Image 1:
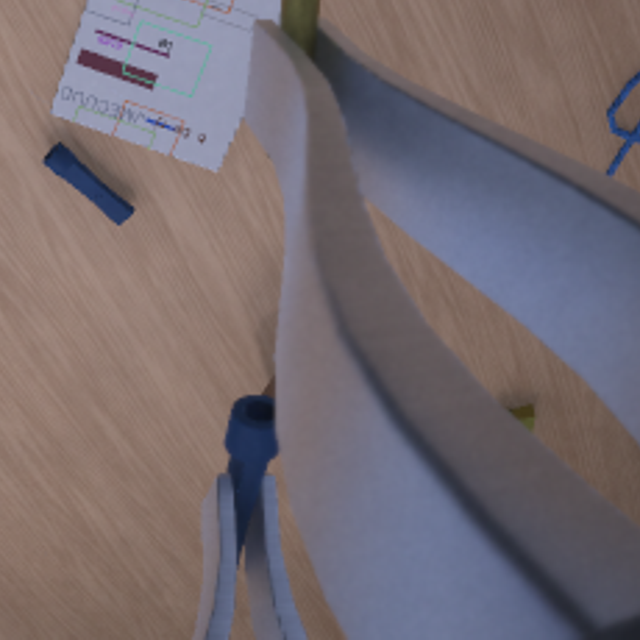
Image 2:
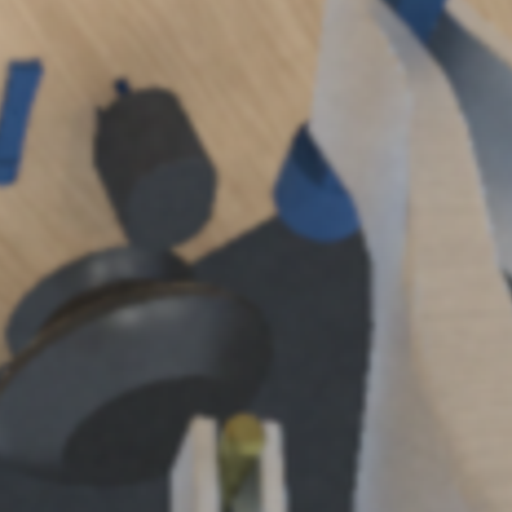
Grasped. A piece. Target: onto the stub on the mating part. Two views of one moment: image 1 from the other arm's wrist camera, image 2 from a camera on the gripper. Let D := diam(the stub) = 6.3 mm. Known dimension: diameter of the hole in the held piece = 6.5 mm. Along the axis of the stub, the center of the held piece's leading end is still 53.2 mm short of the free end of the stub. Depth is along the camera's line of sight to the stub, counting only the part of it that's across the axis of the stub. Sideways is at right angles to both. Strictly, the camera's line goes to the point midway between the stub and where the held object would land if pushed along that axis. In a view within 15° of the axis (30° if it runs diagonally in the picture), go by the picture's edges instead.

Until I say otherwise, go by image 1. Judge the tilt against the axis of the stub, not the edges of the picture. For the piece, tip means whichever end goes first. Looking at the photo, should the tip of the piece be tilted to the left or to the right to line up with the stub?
To the left.
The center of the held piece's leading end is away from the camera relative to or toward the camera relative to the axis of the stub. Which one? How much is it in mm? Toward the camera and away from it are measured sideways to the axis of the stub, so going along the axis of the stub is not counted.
away, 3.0 mm
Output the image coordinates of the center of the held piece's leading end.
(260, 411)
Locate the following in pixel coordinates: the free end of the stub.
(284, 161)
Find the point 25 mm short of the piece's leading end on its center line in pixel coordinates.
(236, 502)
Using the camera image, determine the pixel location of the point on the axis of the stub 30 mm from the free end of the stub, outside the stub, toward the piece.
(262, 316)
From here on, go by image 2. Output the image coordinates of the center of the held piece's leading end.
(318, 202)
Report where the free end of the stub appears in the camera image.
(247, 431)
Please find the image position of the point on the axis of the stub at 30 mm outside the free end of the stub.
(301, 322)
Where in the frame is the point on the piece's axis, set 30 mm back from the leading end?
(396, 19)
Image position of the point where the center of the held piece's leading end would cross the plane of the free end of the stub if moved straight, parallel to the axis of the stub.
(220, 419)
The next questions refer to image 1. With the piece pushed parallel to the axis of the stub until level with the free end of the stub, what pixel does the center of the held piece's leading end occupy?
(302, 156)
